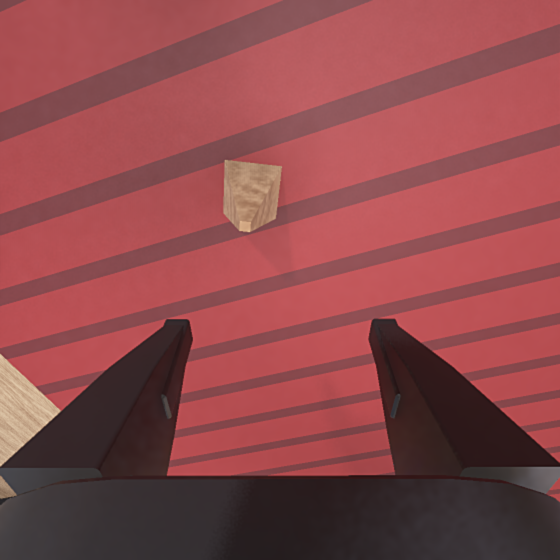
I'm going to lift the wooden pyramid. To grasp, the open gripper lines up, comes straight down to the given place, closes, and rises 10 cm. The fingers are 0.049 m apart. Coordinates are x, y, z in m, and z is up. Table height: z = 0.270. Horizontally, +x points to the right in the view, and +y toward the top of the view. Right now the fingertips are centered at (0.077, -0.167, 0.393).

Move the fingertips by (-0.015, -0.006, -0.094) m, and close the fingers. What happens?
It's held firmly, and lifts cleanly.
